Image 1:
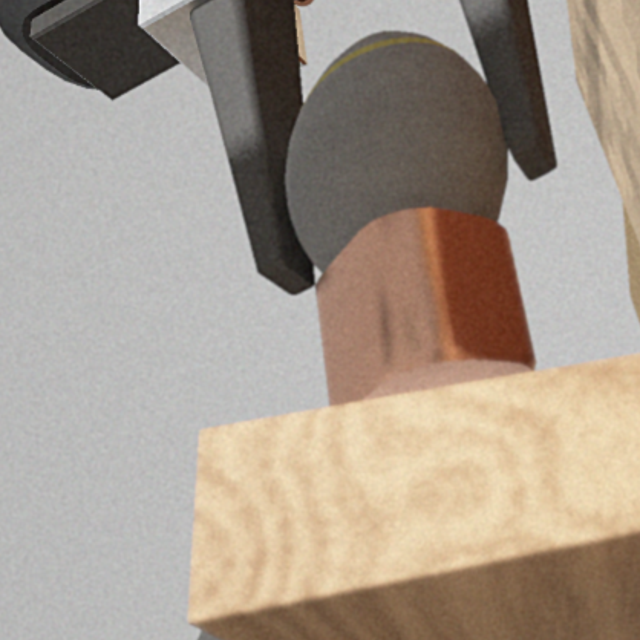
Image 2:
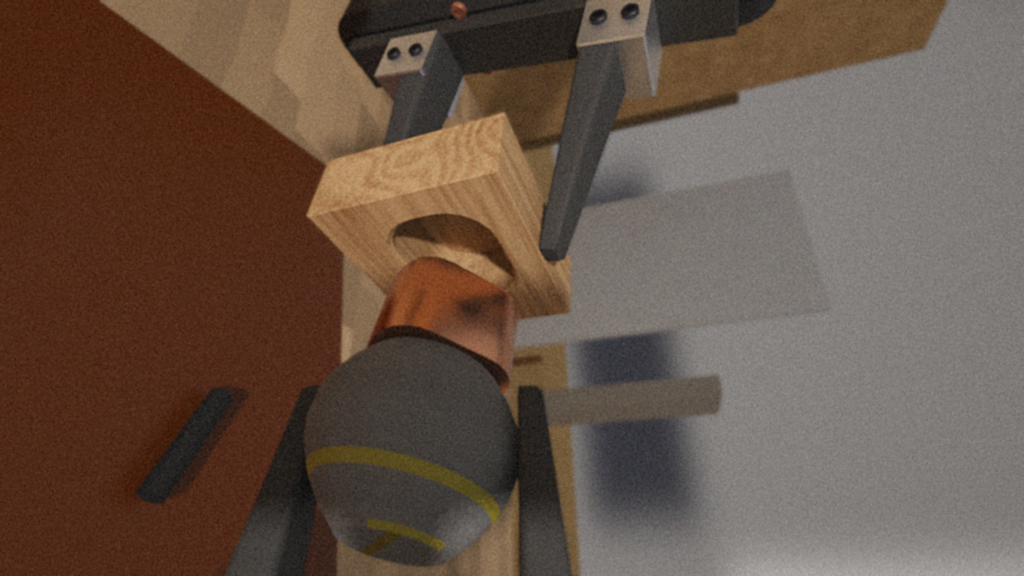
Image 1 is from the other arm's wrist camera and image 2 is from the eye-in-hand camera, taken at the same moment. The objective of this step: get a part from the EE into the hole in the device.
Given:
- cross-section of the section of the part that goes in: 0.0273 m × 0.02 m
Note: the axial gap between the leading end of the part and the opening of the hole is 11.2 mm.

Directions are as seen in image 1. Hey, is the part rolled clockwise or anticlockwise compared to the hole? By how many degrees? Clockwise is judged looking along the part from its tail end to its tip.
anticlockwise, 38°

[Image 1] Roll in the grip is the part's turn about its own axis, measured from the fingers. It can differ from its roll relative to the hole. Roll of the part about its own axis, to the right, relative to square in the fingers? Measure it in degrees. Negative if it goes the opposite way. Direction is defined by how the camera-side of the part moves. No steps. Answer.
-32

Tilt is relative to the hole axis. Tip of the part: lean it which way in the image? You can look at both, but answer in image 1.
Left

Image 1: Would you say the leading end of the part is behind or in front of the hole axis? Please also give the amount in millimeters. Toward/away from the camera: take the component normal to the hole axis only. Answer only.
in front, 0.8 mm

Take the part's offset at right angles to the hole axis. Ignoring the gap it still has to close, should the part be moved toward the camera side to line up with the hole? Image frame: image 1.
No

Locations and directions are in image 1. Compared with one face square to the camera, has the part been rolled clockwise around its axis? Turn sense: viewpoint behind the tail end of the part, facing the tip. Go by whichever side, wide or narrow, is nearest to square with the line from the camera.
no

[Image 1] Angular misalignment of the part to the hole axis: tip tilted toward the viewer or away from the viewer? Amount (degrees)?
away, 11°

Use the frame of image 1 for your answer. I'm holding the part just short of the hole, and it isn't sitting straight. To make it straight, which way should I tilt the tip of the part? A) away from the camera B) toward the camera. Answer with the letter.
B
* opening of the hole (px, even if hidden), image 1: (464, 484)
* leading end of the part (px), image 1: (434, 401)
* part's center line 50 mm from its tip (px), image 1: (380, 76)
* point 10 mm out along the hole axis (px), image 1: (455, 410)
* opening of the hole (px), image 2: (455, 263)
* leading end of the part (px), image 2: (455, 300)
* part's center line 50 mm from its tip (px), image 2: (392, 542)
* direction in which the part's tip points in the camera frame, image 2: [0.10, -0.69, 0.72]
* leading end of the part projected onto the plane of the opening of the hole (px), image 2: (461, 259)
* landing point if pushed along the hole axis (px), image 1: (444, 485)
